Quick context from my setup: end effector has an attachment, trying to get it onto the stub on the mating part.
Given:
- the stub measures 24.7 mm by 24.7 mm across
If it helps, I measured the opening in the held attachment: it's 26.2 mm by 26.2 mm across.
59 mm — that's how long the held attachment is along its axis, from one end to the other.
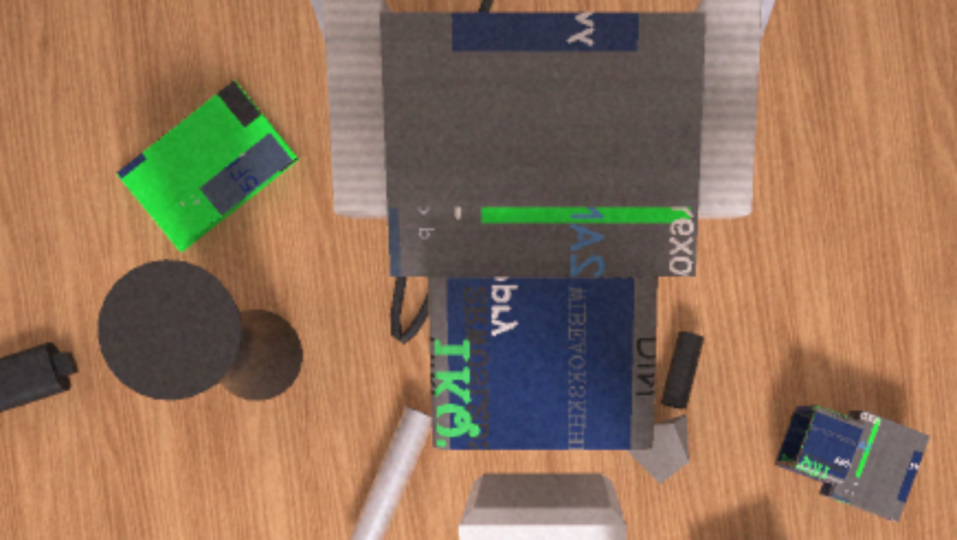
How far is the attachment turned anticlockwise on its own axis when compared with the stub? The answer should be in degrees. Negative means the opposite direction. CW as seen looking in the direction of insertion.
0
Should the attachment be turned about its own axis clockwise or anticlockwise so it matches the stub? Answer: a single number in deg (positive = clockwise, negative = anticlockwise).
0
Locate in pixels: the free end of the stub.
[543, 489]
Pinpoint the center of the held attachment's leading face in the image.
[543, 428]
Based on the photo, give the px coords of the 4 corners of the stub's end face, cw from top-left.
[483, 473], [602, 473], [612, 508], [473, 508]
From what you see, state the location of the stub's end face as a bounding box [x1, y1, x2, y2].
[473, 473, 612, 508]
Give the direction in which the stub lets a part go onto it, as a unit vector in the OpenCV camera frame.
[0.00, 0.98, 0.20]
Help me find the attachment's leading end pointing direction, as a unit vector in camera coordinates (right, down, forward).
[0.00, 0.98, 0.20]
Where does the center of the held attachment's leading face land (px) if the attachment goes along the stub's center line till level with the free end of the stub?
[543, 489]
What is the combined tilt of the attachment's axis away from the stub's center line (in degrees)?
0
